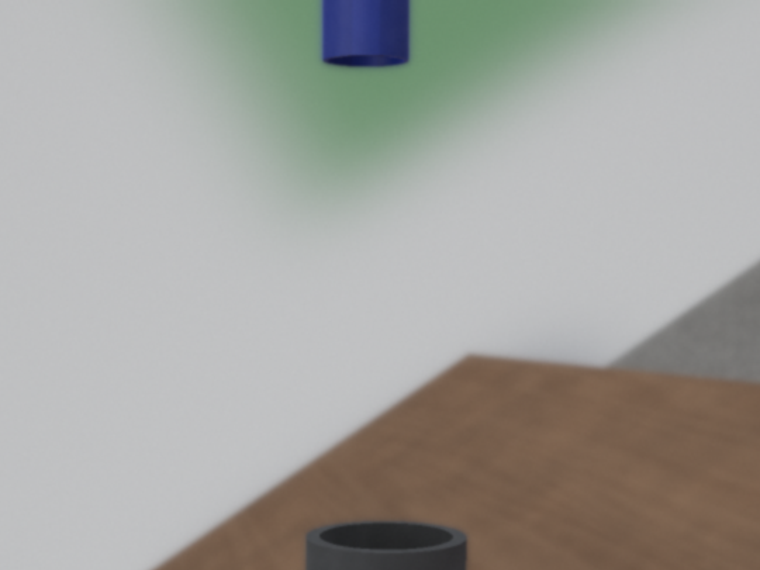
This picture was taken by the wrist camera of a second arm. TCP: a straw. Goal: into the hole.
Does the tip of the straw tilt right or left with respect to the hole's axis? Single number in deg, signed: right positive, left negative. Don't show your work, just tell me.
0

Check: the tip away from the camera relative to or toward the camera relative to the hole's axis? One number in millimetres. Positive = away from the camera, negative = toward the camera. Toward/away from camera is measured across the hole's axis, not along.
1.3
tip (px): x=365, y=61
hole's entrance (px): x=386, y=535
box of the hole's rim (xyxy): [320, 523, 452, 549]
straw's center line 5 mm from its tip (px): x=366, y=18
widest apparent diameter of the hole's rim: 133 px
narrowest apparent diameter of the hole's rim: 27 px
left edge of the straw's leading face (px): x=321, y=61
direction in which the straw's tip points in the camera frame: [0.00, 0.98, 0.18]
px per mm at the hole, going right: 7.9
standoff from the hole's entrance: 58.1 mm
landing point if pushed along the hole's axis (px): x=364, y=533
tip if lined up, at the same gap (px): x=389, y=59
